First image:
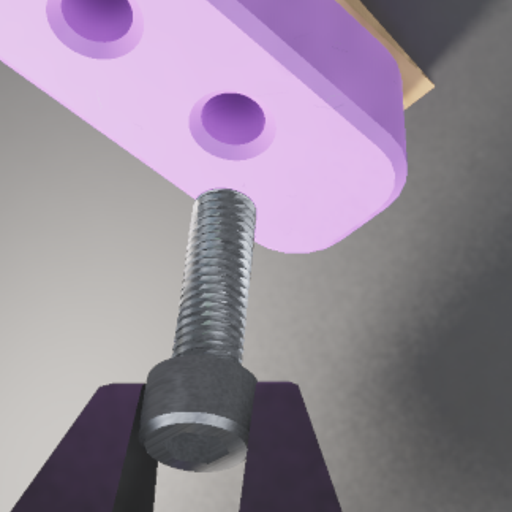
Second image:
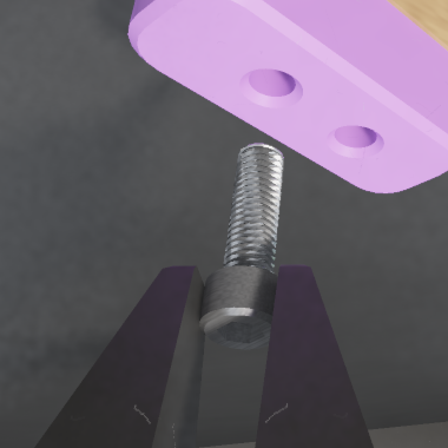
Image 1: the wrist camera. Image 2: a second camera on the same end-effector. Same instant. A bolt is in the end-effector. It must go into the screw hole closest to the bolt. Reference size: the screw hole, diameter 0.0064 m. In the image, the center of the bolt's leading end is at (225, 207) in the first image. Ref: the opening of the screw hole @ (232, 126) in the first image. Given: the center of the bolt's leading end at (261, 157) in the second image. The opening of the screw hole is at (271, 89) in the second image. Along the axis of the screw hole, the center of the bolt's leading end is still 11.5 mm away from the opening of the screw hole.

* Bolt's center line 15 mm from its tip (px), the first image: (209, 340)
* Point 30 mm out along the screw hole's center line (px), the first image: (208, 351)
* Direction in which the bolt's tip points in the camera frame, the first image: [-0.01, -0.82, 0.57]
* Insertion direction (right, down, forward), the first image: [-0.05, -0.74, 0.67]
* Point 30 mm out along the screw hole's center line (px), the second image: (245, 290)
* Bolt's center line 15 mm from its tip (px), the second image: (250, 253)
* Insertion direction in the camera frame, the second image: [0.03, -0.89, 0.46]
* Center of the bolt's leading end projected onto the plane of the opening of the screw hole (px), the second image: (270, 85)
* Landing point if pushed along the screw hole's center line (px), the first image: (233, 131)
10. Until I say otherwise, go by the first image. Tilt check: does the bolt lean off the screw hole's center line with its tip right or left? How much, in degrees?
0.7° right
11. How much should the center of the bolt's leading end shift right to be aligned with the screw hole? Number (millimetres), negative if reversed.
0
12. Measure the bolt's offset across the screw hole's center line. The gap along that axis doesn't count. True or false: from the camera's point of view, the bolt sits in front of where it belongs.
False
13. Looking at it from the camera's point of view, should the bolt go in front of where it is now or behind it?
front
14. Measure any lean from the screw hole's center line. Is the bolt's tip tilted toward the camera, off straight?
Yes.
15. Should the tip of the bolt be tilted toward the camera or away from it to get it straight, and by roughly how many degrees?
Away from the camera, 7.6°
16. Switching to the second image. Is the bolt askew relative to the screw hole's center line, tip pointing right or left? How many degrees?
0.7° left
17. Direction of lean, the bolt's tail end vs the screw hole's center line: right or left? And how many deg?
0.7° right
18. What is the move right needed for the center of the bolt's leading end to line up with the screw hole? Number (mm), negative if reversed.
0
